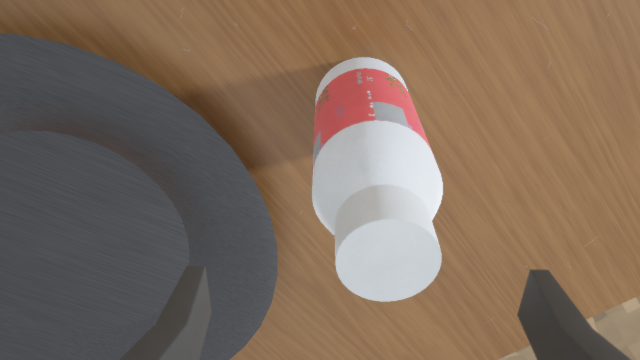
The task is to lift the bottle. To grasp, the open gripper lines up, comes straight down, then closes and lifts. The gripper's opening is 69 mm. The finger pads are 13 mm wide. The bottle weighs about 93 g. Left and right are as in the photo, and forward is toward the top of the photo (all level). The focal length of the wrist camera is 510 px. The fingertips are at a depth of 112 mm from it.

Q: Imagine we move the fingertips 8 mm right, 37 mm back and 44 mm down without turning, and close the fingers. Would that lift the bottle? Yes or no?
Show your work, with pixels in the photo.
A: Open fingertips: (270, 282) and (479, 284)
Their height above the table: 89 mm
Way in: clear.
Between the pads: nothing. They close 5 mm to the side of it.
Answer: No

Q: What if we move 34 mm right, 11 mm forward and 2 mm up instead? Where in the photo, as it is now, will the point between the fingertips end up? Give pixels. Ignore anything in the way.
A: (535, 259)

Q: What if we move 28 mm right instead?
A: (493, 292)

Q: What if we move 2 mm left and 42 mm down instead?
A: (348, 191)

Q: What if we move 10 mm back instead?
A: (363, 324)

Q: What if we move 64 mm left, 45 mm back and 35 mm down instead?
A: (155, 320)

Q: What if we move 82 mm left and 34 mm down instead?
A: (60, 205)

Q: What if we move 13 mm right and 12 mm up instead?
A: (436, 334)
